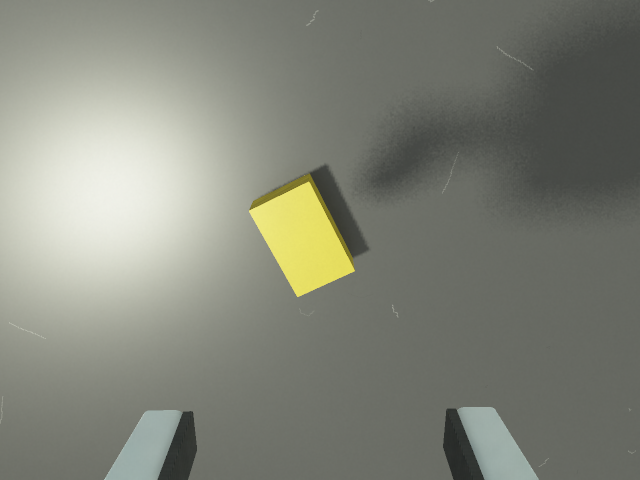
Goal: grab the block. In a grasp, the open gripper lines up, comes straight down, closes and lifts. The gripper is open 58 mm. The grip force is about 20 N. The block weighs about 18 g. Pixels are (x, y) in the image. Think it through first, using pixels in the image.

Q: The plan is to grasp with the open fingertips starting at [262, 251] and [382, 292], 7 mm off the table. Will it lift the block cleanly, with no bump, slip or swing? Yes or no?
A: Way in: clear.
The fingers overlap it by 9 mm from their tips.
They meet a corner or a slope.
That's too steep for friction to hold.
Answer: No
